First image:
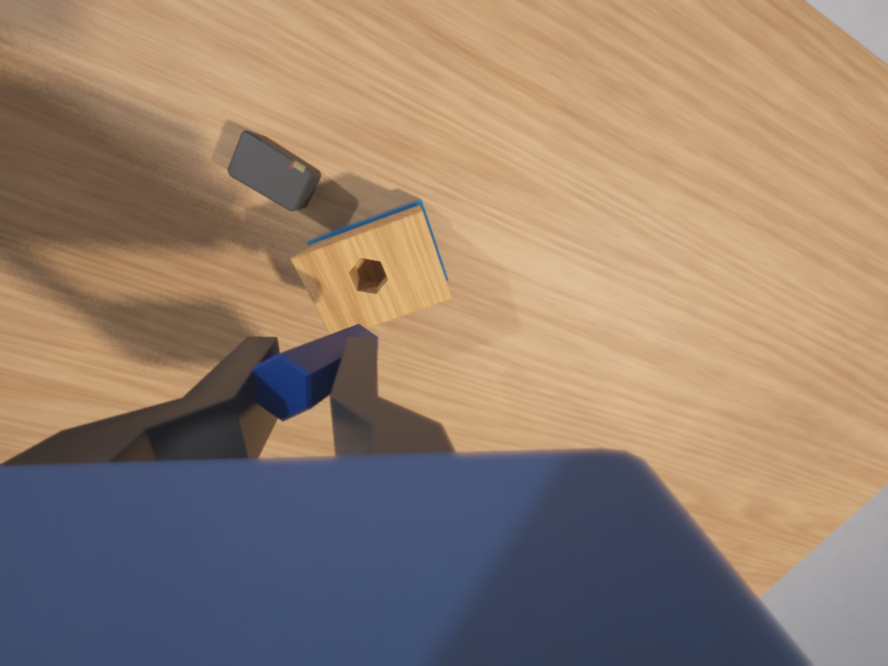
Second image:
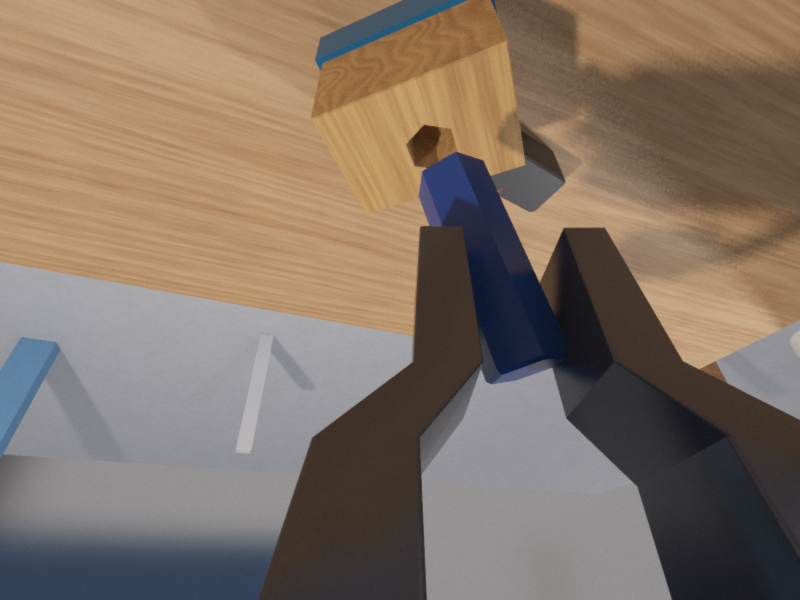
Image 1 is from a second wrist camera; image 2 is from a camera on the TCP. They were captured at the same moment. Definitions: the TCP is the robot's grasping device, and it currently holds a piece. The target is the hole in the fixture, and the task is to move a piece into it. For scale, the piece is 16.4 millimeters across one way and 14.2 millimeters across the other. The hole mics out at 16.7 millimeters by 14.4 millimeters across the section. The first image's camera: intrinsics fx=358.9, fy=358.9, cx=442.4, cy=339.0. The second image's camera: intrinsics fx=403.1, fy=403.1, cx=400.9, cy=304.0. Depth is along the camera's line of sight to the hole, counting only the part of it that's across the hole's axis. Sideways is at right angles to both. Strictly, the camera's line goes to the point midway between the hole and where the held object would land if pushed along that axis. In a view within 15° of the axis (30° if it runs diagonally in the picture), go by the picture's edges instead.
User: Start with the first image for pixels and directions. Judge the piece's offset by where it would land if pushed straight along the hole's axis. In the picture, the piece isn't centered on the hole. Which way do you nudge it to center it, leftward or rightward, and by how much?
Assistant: Leftward, 5.0 mm

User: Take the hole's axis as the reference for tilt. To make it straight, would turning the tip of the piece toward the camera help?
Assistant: Yes

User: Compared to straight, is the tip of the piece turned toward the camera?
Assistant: No

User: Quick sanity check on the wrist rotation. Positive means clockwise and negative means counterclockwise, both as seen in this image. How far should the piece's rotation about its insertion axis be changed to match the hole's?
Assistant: -22°

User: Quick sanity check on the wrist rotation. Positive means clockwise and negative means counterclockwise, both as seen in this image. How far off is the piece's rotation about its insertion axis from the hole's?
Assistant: 22°

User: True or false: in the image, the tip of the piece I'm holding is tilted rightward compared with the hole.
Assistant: True

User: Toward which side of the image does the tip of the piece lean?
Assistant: Right

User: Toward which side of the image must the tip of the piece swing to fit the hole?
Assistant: Left

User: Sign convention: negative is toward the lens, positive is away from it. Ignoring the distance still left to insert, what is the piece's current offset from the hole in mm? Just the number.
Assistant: 15.1

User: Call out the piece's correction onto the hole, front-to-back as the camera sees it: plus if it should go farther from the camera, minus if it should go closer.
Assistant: -15.1 mm
